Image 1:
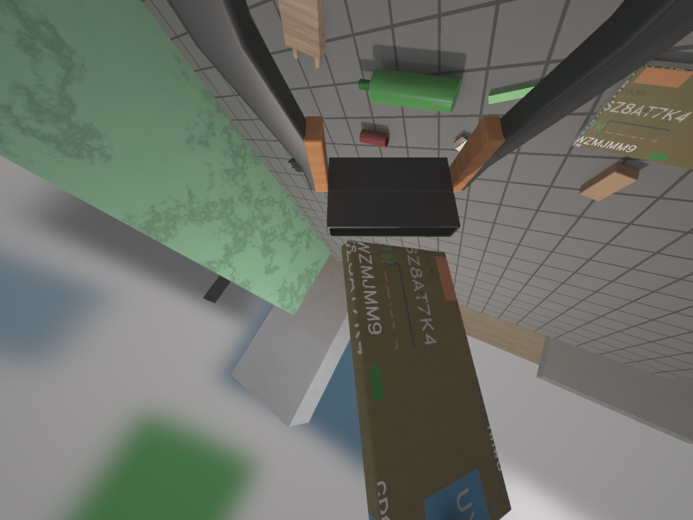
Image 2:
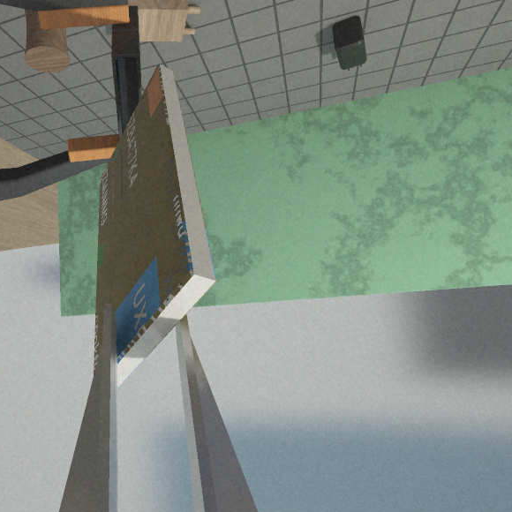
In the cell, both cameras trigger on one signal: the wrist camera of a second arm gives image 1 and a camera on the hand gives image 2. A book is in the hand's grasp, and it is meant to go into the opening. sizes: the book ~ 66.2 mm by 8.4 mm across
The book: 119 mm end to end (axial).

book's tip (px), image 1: (398, 249)
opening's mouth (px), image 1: (391, 232)
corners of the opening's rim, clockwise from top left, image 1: (329, 228), (456, 228), (449, 236), (330, 236)
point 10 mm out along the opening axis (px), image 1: (392, 249)
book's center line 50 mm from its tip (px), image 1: (416, 347)
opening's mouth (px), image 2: (130, 123)
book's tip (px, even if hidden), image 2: (133, 130)
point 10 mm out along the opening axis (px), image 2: (130, 136)
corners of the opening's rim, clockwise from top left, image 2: (115, 58), (136, 57), (142, 174), (125, 175)
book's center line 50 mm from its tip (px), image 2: (137, 196)
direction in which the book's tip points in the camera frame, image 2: [-0.07, -0.74, 0.67]
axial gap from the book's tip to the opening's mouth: 9.3 mm
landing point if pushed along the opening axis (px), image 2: (133, 118)
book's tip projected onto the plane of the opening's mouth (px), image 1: (396, 233)

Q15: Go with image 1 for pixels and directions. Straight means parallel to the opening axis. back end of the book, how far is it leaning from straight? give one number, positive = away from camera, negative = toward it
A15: +2°

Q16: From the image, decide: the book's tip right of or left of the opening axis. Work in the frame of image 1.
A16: right

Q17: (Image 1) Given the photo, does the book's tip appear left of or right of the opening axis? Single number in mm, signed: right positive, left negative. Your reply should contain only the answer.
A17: 2.7

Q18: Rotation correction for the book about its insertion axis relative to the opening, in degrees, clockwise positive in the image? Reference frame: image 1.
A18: -28

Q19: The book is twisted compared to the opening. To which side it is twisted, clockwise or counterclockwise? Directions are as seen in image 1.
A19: Clockwise

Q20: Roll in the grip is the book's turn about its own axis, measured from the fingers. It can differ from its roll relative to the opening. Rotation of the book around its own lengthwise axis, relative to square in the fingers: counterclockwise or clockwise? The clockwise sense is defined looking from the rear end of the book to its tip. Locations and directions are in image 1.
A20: clockwise

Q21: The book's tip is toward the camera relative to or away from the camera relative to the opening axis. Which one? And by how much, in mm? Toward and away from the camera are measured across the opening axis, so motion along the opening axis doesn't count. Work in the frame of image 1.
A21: away, 2.3 mm
